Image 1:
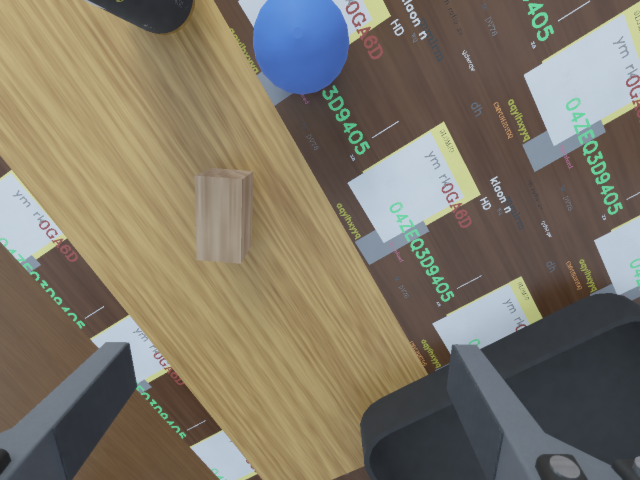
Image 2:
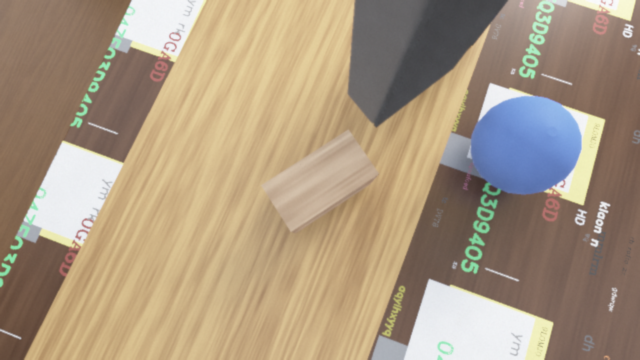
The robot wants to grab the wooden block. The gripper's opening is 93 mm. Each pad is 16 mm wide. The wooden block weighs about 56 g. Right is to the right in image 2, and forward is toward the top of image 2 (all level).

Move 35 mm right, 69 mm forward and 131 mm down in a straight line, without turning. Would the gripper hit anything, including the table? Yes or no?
No
